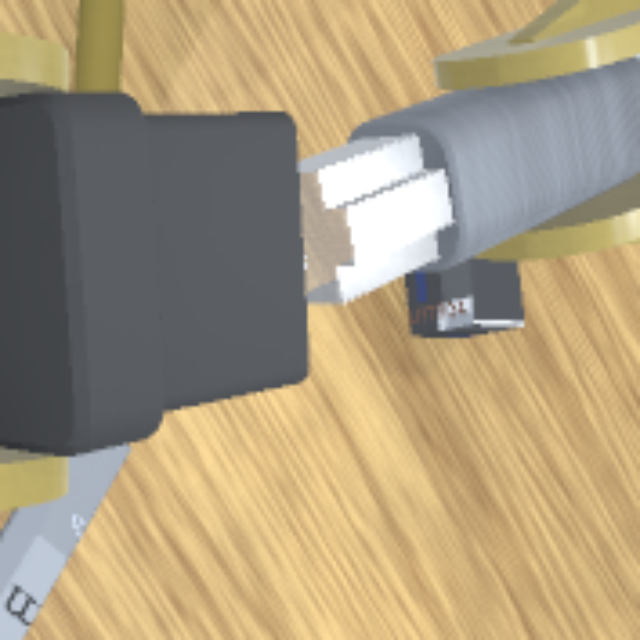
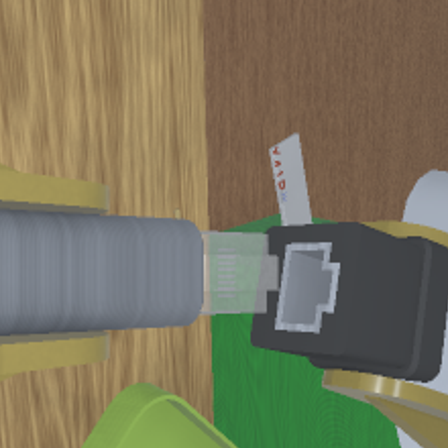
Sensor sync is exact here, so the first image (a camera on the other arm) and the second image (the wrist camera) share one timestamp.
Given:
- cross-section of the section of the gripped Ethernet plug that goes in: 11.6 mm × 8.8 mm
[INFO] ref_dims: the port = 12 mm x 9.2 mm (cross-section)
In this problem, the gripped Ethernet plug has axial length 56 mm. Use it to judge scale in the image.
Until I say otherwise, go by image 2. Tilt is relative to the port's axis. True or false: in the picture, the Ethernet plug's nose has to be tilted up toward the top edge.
False
